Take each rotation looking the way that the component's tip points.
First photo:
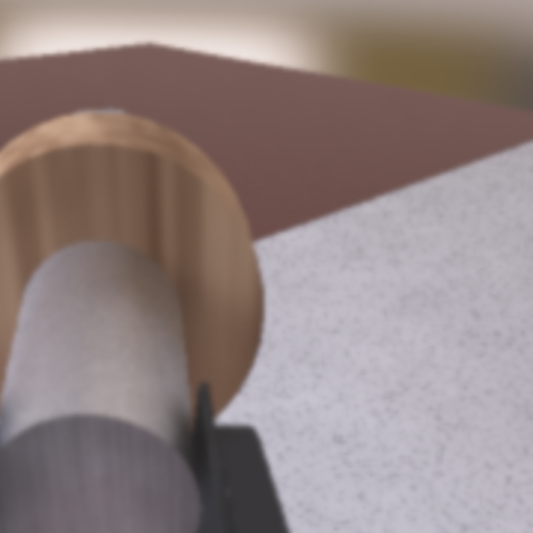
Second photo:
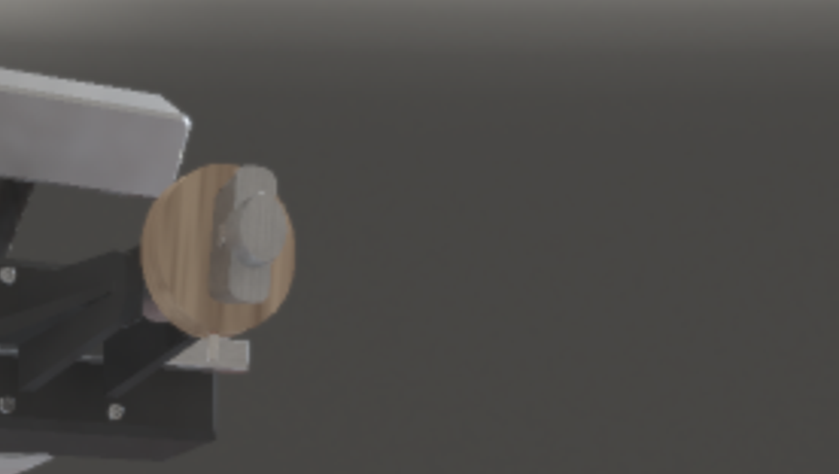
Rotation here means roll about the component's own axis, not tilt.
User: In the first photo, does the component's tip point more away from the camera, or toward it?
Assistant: Away
